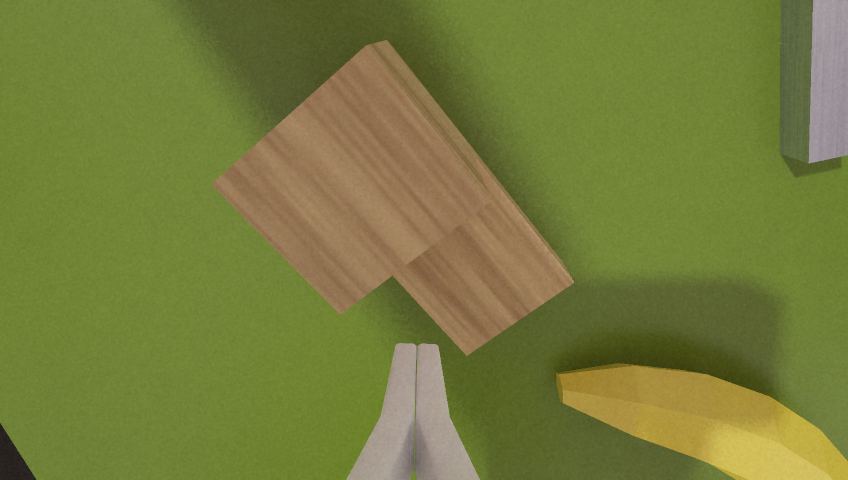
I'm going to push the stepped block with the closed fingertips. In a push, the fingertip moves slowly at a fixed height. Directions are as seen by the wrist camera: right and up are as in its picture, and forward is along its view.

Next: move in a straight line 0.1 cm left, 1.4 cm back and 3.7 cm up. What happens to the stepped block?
It slides along with almost no turn.

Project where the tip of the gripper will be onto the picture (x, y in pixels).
(412, 223)

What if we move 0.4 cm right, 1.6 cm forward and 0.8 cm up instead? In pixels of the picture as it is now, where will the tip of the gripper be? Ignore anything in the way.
(430, 332)

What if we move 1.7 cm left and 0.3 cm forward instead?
(349, 371)
